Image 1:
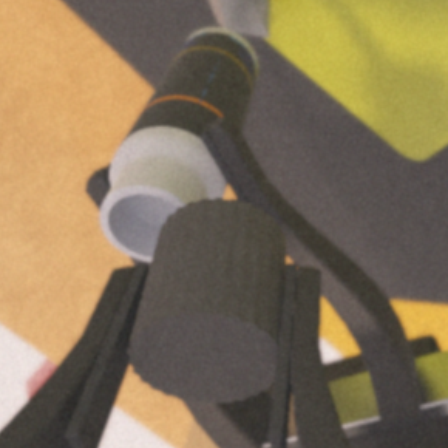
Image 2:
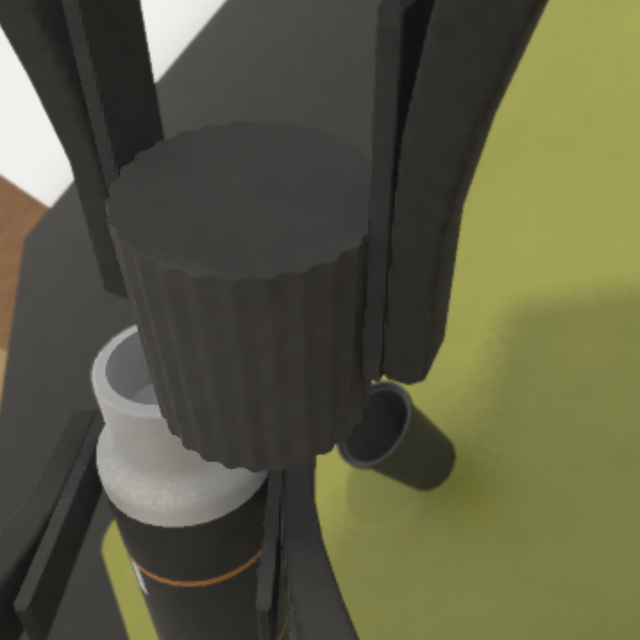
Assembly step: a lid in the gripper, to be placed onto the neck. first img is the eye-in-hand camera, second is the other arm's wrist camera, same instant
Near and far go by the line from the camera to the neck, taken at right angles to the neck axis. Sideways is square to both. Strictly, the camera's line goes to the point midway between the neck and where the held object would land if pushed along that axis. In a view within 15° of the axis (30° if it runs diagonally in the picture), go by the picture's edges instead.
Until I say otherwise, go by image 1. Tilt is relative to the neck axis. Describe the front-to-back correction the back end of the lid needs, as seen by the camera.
Leaning toward the camera

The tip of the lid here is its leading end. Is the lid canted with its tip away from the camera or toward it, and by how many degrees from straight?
Tip toward the camera, 3°

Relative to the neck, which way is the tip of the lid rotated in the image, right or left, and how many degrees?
Left, 5 degrees

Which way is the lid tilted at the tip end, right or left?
Left

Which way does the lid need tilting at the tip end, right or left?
Right

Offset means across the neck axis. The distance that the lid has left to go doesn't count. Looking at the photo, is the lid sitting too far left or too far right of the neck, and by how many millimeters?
Too far right, 15.7 mm

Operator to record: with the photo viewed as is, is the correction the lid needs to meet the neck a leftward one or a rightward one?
Leftward
